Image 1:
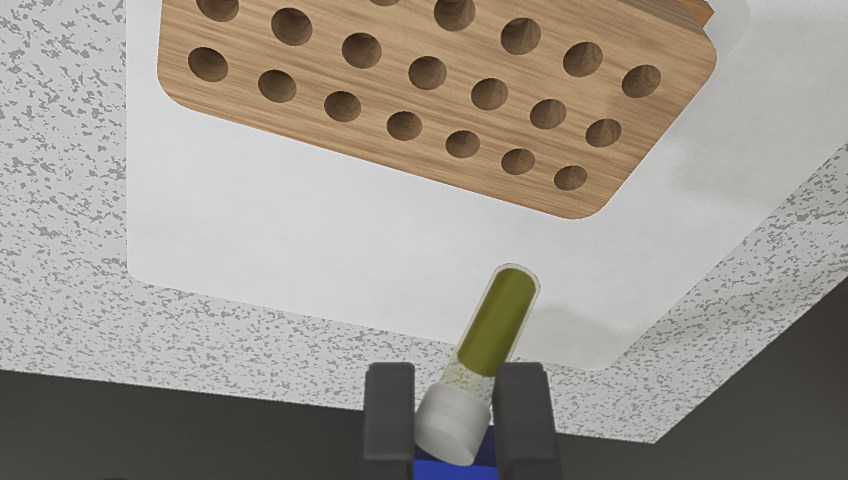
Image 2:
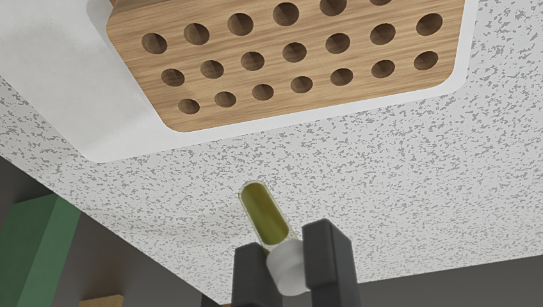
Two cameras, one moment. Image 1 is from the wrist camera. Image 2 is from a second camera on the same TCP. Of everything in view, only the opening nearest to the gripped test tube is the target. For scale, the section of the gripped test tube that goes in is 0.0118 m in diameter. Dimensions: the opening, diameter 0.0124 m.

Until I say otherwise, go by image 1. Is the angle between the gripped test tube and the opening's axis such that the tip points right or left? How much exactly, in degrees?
Right, 26 degrees
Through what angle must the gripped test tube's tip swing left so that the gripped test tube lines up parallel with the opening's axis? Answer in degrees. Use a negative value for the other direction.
26
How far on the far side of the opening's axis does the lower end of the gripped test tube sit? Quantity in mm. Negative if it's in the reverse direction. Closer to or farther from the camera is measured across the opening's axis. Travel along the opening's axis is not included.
-0.5
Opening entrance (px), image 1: x=489, y=94
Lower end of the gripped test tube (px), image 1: x=518, y=278
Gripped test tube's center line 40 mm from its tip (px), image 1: x=449, y=423
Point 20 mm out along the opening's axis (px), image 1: x=494, y=131
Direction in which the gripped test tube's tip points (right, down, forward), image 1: [0.43, -0.69, 0.58]
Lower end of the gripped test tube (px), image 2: x=251, y=191
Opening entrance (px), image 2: x=252, y=61
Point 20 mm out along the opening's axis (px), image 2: x=252, y=87
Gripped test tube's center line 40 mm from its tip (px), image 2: x=293, y=266
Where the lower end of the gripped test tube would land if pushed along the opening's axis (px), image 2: x=252, y=62
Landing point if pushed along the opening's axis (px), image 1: x=491, y=92
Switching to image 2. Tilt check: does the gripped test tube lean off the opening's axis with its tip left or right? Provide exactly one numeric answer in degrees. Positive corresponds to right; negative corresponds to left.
-19
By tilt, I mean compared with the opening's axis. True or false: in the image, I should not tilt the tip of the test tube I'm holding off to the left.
True
